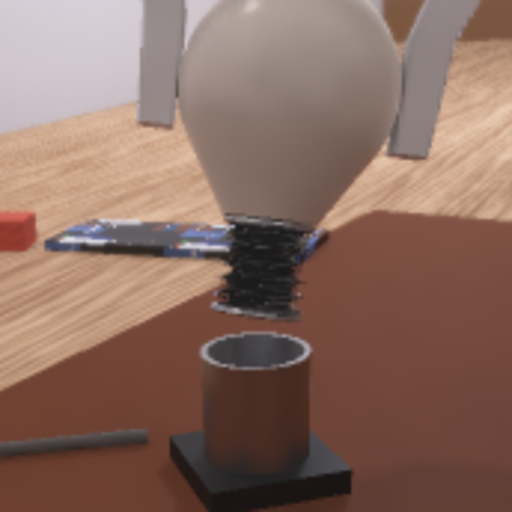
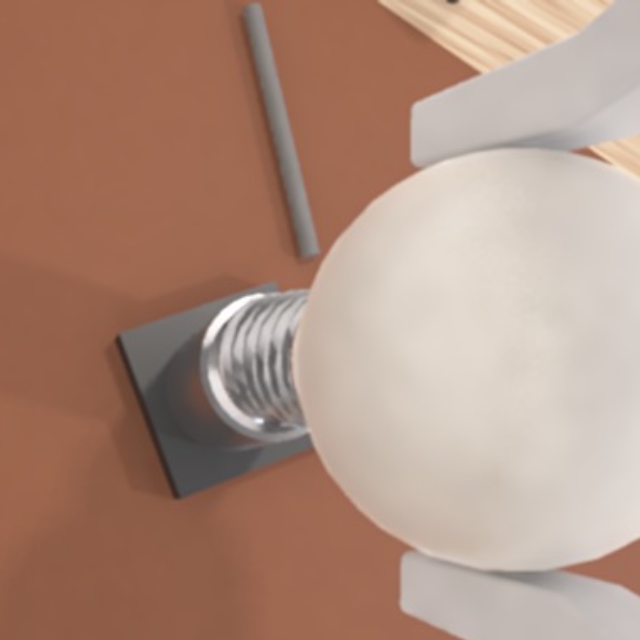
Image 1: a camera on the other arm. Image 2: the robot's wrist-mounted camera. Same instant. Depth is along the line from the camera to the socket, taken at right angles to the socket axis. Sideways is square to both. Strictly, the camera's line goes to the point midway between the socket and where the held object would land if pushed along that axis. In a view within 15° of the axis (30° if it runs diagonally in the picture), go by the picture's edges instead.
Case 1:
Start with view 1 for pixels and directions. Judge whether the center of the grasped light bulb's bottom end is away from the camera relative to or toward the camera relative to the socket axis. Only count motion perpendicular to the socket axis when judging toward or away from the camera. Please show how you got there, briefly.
View 1: leading end at (255, 315), socket at (255, 350)
View 2: leading end at (271, 359), socket at (272, 367)
Let g be the gap along the axis, d the offset away from view 1's camera, and s the offset to the right in view 1
s ≈ 0.2 mm
In view 1 it looks 9.3 mm out along the axis: 0.94 g + 0.34 d = 9.3
In view 2 it looks 0.6 mm out along the axis: 0.36 g + 0.85 d - 0.39 s = 0.6
Solving: g = 11.3 mm, d = -4.0 mm
=> toward
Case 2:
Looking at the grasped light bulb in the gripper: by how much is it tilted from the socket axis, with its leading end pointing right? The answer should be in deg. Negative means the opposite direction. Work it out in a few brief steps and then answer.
Leading end at (255, 315)
50 mm back along its center line: (282, 127)
If it were straight, that would be at (253, 127)
The difference has a component of 30.2 px right
At about 3.9 px/mm, that's 30.2 / 3.9 = 7.7 mm
Its back end leans asin(7.7 / 50) = 9° that way, so its leading end points left
=> -9
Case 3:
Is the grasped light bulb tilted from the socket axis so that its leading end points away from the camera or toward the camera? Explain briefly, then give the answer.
If it were straight, the grasped light bulb would be seen about 72° from end-on
It's seen about 87° from end-on
Its back end leans 87 - 72 = 15° away from the camera, so its leading end points toward the camera
=> toward
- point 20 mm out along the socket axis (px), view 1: (254, 281)
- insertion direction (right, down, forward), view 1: [0.05, 0.91, 0.41]
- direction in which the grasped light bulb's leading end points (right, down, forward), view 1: [-0.13, 0.97, 0.19]
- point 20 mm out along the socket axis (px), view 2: (306, 351)
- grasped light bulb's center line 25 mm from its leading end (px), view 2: (351, 360)
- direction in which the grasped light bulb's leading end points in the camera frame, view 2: [-0.47, -0.05, 0.88]
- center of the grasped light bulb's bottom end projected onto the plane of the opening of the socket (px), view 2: (253, 367)
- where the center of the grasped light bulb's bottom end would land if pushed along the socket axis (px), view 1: (256, 355)
